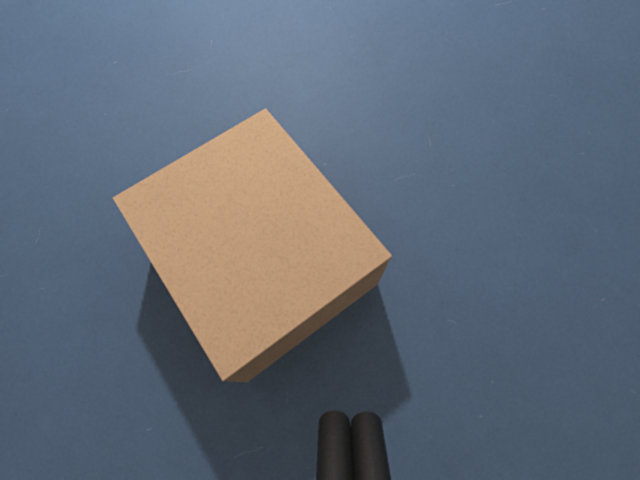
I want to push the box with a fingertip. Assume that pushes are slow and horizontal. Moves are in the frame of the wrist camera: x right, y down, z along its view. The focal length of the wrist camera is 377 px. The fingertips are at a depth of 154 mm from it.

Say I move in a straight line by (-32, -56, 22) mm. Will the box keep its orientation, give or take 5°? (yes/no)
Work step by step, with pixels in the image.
The push goes from (350, 427) to (278, 284).
In the image, it goes mostly up.
The center of mass is at (256, 244). Projected to the push's height, it's at (251, 234).
The push's line passes through the center of mass.
Pushing up, through the center of mass, slides it with almost no turn.
Answer: yes

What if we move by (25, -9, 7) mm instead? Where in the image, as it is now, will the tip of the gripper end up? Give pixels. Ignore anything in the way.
(406, 399)
